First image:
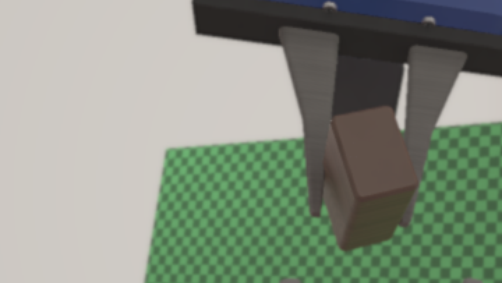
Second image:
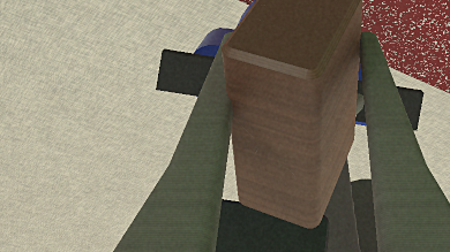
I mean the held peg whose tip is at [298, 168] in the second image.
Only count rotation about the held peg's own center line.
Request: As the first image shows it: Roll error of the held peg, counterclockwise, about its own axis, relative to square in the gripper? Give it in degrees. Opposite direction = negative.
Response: +21
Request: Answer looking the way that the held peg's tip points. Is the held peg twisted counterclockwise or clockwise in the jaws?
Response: clockwise
